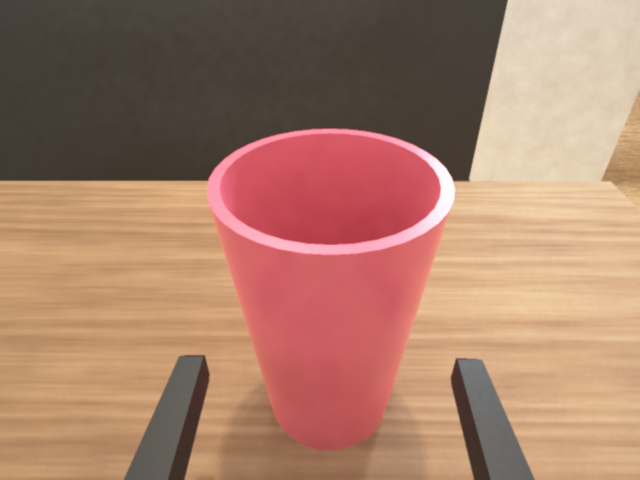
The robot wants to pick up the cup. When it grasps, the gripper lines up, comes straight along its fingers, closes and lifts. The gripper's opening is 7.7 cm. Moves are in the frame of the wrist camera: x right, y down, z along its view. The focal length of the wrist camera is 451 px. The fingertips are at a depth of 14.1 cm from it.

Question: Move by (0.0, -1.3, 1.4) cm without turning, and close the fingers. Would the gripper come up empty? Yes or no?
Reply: No

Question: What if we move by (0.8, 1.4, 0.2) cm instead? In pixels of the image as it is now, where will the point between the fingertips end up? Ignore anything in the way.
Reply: (355, 406)

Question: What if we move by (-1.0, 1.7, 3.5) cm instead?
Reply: (301, 383)
